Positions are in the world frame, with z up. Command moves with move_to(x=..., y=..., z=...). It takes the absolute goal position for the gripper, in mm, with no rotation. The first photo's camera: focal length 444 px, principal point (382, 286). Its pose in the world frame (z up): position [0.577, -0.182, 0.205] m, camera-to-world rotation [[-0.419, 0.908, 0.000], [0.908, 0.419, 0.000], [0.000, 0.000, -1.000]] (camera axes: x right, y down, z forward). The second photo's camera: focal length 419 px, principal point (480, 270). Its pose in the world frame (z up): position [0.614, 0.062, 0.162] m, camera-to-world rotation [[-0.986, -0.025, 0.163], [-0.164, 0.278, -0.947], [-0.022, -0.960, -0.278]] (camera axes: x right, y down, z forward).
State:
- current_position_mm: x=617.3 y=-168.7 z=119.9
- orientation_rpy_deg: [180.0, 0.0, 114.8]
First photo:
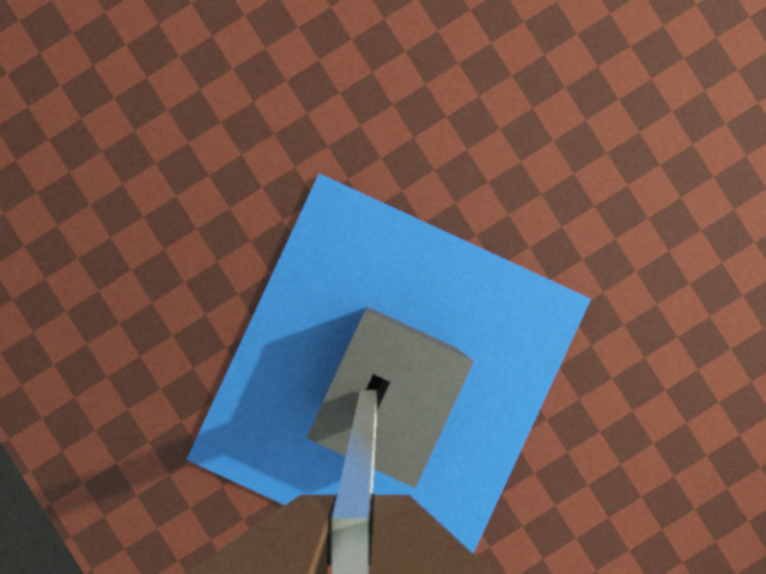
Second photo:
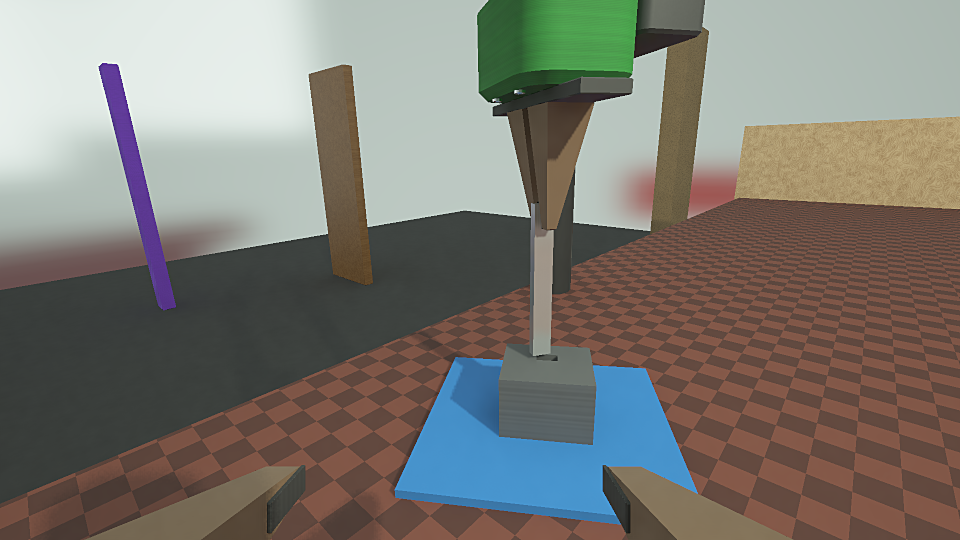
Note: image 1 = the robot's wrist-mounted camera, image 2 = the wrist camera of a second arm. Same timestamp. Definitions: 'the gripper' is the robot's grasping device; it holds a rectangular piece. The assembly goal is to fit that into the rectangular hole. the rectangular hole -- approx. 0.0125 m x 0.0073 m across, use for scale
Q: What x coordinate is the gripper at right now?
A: 617.3
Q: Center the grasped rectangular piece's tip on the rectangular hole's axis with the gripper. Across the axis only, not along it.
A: move_to(x=612.9, y=-168.3, z=119.9)
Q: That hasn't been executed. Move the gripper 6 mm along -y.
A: move_to(x=617.3, y=-174.7, z=119.9)
